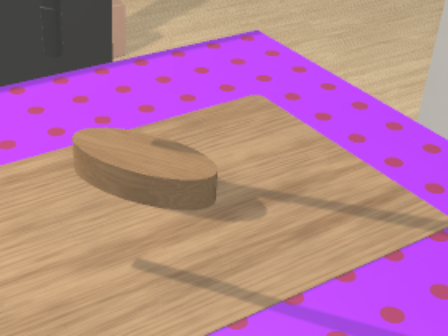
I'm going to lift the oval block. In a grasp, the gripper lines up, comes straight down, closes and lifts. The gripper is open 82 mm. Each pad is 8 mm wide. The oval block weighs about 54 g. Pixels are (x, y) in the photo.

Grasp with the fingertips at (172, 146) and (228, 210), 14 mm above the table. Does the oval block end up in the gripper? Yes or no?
No
